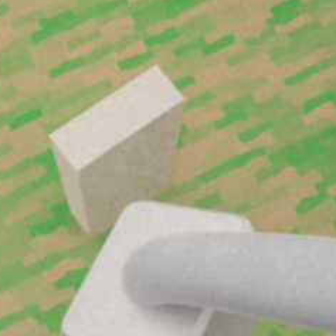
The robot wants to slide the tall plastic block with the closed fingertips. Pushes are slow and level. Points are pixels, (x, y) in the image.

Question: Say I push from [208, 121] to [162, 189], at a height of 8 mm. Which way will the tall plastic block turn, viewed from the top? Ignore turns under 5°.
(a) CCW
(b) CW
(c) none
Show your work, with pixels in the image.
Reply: In the image, it goes mostly down.
The center of mass is at [119, 163]. Projected to the push's height, it's at [120, 192].
The push's line passes right of the center of mass.
Pushing down, right of the center of mass, turns it clockwise.
Answer: b
